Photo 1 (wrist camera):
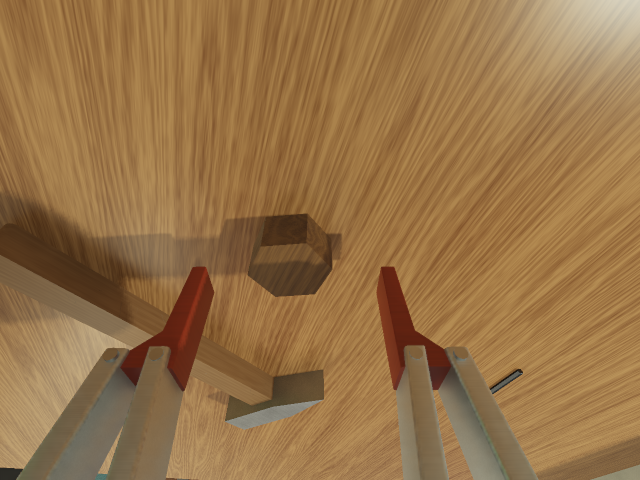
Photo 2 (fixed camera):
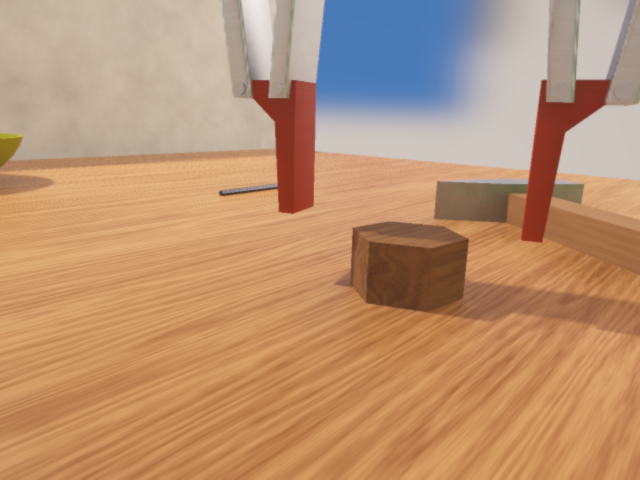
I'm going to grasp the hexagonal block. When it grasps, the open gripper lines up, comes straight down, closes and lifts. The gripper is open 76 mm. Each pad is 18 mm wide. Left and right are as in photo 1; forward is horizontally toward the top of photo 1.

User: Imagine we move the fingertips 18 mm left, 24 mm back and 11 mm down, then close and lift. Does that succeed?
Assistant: No.

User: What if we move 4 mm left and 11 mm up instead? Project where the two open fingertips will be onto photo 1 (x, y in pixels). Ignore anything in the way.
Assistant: (194, 300) and (372, 299)

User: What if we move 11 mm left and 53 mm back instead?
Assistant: (211, 343) and (346, 343)
